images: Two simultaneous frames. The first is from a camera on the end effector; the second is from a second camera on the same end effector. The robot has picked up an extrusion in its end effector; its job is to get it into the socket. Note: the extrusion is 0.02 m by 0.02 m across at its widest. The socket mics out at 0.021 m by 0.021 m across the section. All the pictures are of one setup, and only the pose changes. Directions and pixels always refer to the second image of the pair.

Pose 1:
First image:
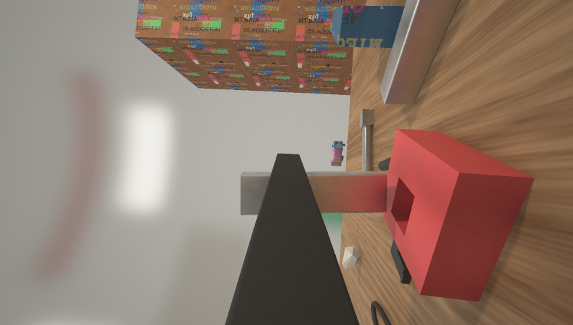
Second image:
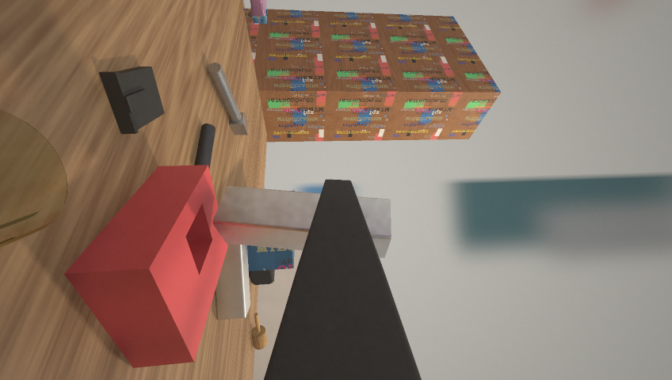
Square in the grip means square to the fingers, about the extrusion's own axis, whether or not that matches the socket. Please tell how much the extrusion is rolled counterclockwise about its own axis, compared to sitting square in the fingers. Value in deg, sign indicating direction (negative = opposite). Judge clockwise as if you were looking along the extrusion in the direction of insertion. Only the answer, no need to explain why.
26

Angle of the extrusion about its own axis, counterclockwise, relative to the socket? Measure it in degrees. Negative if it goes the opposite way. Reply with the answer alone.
20

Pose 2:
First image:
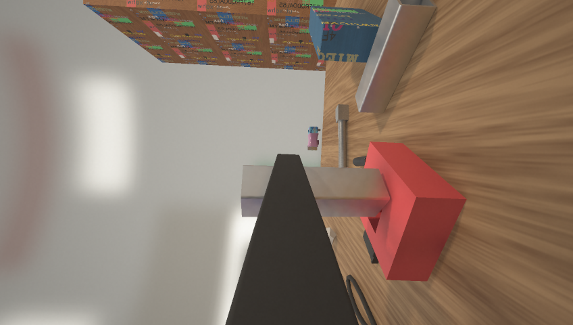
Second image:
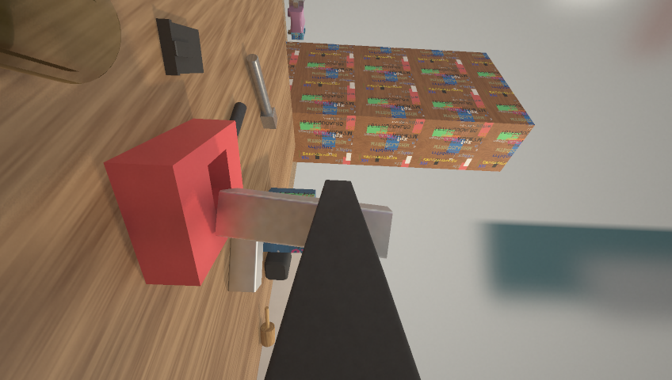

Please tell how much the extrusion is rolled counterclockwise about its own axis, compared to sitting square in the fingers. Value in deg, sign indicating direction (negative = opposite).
-23

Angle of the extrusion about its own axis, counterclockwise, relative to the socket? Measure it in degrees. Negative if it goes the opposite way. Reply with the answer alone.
-23

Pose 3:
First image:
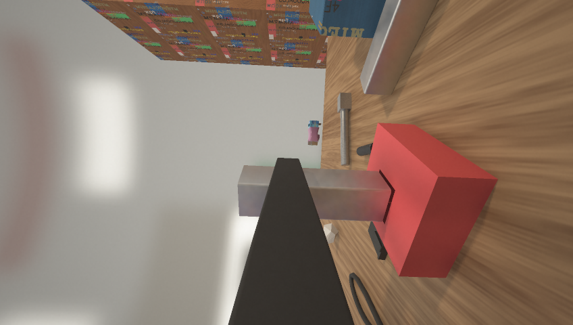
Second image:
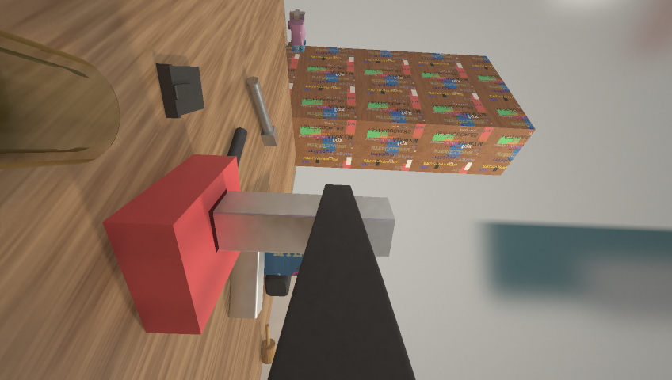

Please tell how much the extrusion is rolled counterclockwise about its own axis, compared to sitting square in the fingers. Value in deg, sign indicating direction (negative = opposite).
0

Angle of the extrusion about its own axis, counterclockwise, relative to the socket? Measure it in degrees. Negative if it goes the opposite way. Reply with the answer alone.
0

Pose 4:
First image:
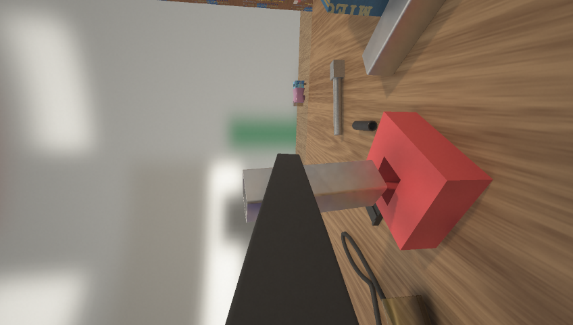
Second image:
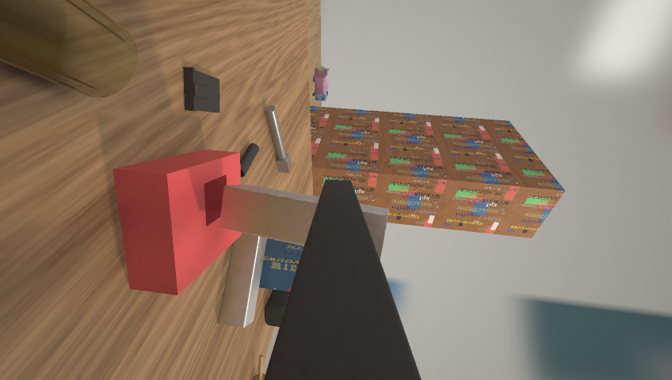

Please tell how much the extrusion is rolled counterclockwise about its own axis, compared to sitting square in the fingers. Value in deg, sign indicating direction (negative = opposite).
-23

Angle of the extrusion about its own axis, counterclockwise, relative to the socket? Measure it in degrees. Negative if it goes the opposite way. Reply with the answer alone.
-11

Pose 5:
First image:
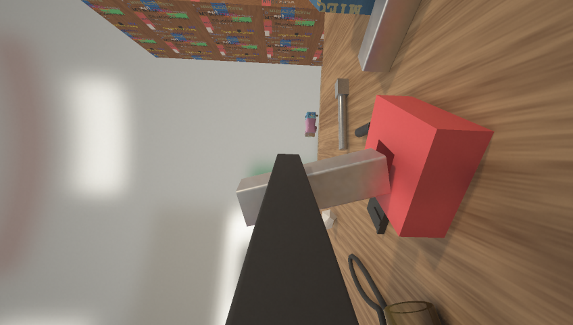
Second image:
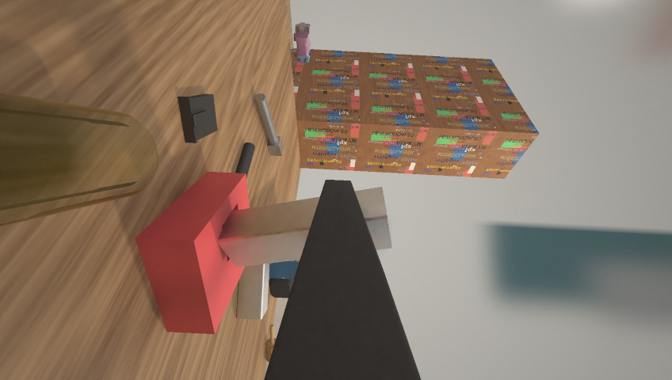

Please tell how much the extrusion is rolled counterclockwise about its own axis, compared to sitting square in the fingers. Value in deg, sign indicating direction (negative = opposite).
12

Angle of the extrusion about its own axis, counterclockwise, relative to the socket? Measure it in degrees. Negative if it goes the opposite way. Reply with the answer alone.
12

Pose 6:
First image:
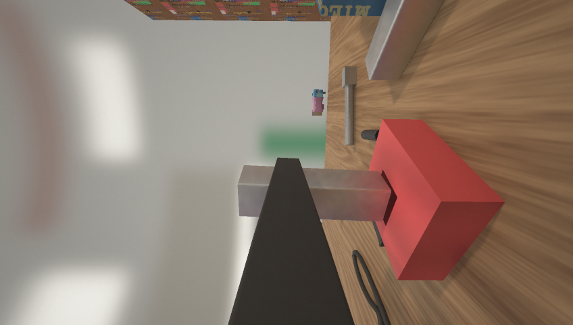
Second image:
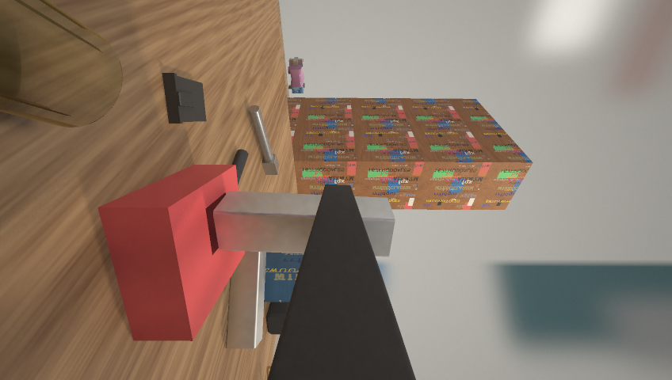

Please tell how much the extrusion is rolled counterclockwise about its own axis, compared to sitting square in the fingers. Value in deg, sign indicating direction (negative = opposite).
-1

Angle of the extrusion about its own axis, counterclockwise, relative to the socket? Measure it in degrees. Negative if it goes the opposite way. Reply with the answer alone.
9
